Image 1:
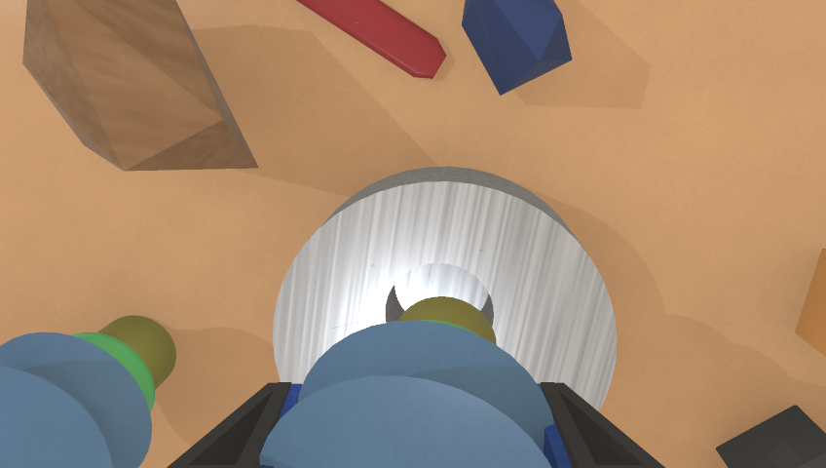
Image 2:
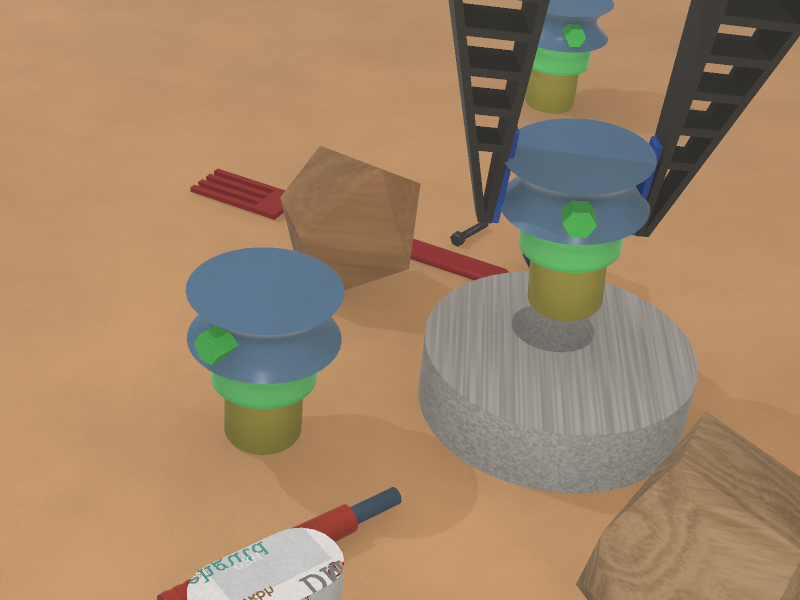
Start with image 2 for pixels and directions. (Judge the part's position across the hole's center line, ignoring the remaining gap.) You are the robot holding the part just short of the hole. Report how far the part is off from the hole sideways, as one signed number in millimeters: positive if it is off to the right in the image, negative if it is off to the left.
+2 mm
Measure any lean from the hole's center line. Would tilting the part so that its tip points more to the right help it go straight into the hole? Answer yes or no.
no
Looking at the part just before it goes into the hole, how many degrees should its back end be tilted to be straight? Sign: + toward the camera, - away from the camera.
-3.1°
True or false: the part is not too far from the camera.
True
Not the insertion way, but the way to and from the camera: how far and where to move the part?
1 mm farther from the camera
